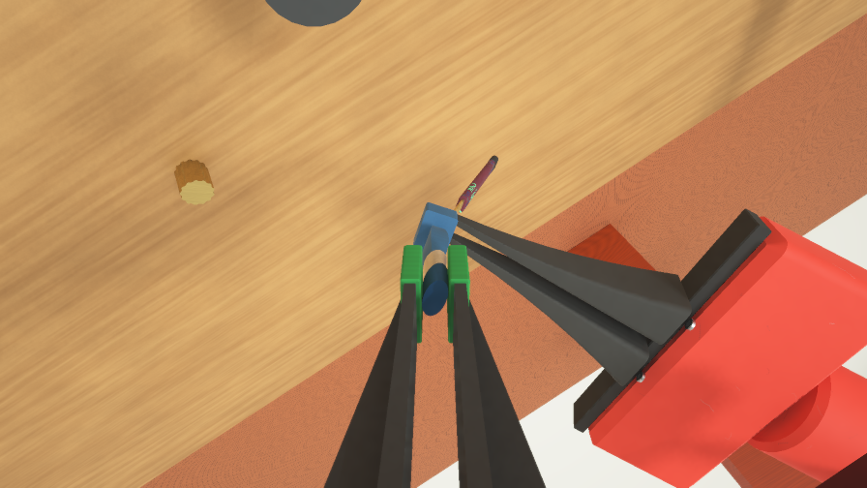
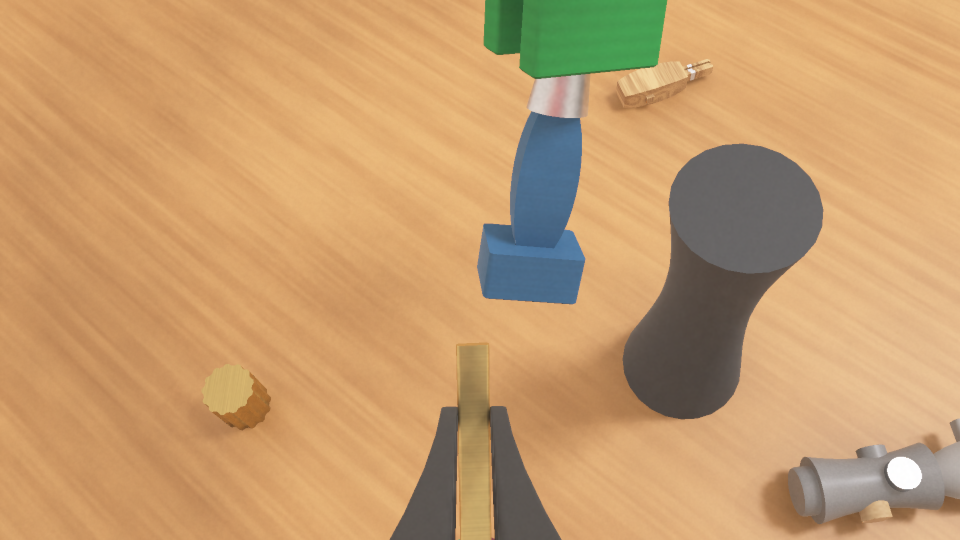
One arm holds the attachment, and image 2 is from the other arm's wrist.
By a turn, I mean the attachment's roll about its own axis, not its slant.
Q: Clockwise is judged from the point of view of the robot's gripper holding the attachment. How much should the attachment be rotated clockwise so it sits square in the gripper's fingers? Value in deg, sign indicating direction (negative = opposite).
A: -19
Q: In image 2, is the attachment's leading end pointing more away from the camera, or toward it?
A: away
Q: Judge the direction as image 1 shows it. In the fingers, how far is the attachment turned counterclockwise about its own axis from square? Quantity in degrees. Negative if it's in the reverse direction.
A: -19
